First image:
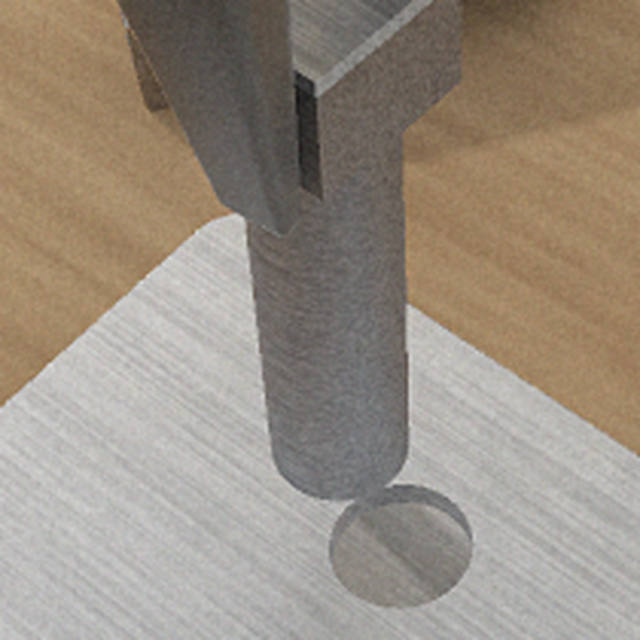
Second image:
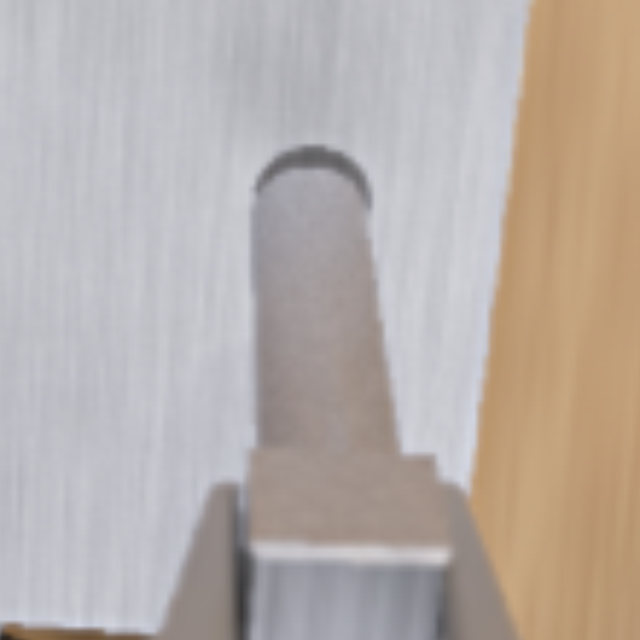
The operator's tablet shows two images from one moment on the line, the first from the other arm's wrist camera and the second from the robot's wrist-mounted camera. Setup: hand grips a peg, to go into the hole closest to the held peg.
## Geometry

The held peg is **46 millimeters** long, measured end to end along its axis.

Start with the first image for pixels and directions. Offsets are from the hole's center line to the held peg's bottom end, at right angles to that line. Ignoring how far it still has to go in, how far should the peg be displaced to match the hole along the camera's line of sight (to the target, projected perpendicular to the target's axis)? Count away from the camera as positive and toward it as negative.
-2.9 mm

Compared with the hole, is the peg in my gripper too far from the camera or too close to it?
It's too far from the camera.

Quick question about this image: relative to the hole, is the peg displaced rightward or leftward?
It's displaced leftward.

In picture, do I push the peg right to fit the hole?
Yes

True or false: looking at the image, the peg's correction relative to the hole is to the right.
True

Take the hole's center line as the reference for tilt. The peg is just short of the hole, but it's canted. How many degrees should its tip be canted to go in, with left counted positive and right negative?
-3°
